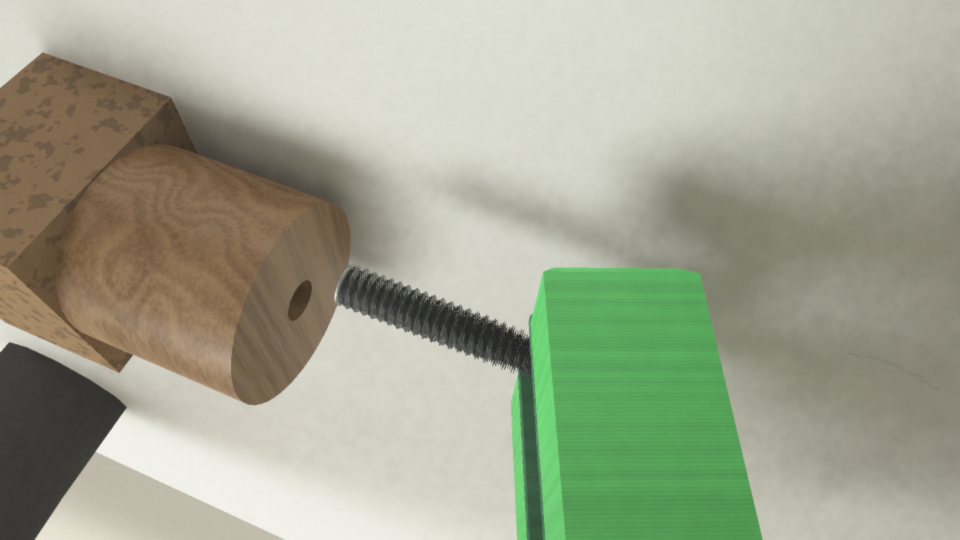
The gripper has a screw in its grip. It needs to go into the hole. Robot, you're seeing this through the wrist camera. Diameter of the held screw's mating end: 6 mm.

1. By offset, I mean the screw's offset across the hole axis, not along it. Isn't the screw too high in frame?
Yes
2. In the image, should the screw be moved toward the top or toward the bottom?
Bottom
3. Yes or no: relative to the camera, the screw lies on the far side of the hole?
No
